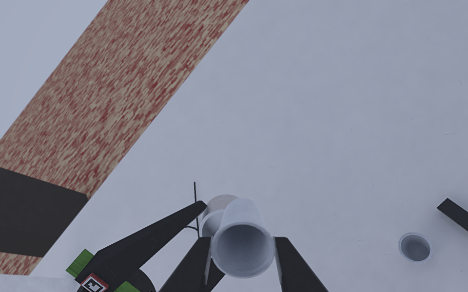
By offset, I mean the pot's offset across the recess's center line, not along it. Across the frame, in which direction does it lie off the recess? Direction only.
right
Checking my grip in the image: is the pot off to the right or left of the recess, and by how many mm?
Right, 10.5 mm
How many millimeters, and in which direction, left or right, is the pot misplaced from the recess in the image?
10.5 mm, right
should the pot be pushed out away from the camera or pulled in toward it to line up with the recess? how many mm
pushed out away from the camera, 19.8 mm
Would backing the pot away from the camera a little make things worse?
No
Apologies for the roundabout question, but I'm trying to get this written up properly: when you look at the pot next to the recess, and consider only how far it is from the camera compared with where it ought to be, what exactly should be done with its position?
Move it farther from the camera
